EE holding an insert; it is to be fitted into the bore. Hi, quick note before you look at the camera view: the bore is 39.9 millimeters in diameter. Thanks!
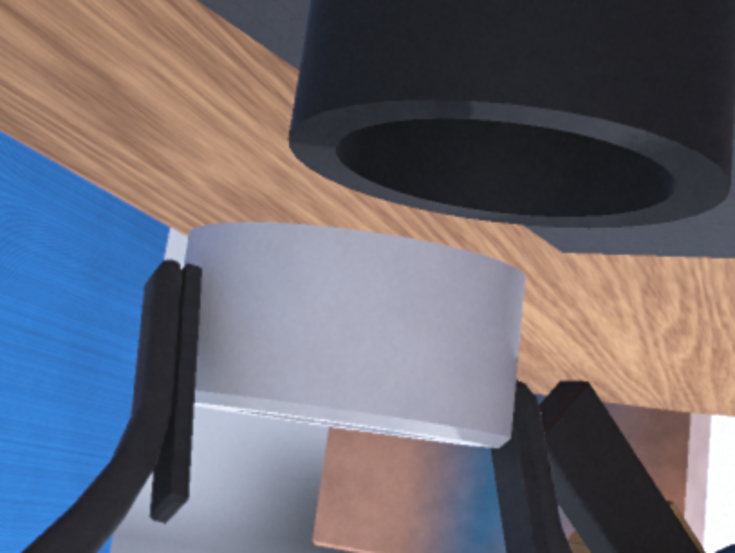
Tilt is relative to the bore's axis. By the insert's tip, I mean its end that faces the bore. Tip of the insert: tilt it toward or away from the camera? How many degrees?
Away, 2°

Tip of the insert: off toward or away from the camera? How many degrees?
Toward, 2°

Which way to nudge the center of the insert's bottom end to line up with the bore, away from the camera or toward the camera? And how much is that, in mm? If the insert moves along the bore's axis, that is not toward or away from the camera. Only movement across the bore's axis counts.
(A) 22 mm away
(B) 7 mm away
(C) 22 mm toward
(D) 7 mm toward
B

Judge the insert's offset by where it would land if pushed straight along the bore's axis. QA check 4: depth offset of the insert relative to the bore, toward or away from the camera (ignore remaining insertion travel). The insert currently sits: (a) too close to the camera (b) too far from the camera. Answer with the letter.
a
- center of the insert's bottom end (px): [354, 259]
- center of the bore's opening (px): [500, 173]
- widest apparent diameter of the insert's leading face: 337 px
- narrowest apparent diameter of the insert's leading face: 51 px
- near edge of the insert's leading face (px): [347, 228]
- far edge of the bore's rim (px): [488, 211]
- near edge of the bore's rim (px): [517, 123]
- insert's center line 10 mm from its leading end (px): [343, 347]
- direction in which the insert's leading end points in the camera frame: [0.14, -0.96, 0.24]
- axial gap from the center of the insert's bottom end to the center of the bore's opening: 14 mm
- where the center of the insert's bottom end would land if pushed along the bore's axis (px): [371, 141]
